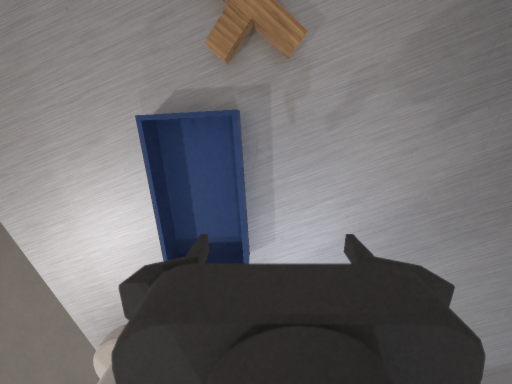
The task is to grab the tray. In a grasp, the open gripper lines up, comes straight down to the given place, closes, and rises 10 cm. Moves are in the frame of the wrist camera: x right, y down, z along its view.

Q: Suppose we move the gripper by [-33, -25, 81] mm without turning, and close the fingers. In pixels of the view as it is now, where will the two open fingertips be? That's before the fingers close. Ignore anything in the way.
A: [190, 197] and [276, 197]

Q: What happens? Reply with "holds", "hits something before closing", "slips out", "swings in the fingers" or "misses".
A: holds
